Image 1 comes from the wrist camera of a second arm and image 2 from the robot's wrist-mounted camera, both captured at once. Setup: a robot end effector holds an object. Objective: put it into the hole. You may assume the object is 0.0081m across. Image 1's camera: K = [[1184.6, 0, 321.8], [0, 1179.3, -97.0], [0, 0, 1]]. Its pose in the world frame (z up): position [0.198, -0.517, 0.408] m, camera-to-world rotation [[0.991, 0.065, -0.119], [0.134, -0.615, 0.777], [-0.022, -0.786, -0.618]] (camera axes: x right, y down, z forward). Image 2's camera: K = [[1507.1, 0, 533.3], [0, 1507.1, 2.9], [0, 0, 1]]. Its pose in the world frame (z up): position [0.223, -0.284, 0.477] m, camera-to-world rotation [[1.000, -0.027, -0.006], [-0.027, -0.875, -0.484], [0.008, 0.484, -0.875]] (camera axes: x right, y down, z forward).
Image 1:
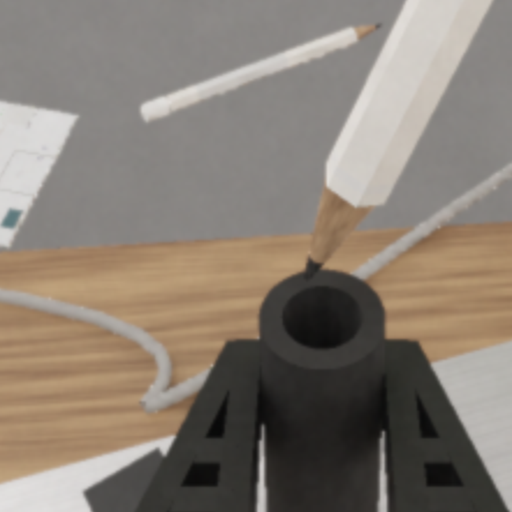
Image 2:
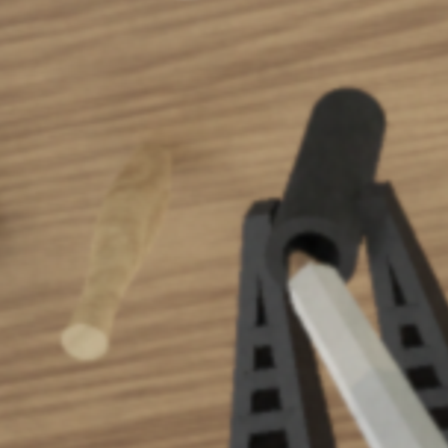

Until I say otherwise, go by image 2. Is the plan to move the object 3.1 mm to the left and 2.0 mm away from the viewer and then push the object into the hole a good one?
Not yet. That move goes the wrong way. Swing the object's rear end 18° to the left and 13° away from the viewer, pivoting on its leading end. Move the object 3.1 mm to the right and 2.0 mm away from the viewer. Then slide it straight in.
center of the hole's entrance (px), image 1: x=322, y=316
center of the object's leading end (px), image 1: x=306, y=278
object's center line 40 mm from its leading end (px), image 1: x=442, y=12
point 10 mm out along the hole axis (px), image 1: x=322, y=255
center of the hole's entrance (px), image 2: x=311, y=257
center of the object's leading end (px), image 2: x=292, y=251
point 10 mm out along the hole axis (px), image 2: x=302, y=289
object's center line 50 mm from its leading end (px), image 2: x=374, y=388
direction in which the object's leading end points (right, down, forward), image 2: [-0.36, -0.21, 0.91]
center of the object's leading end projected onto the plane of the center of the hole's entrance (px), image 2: x=295, y=242
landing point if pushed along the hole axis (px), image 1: x=306, y=296
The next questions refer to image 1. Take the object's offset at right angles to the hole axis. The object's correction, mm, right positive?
1.9 mm
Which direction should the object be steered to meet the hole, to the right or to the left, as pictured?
It should be steered to the right.
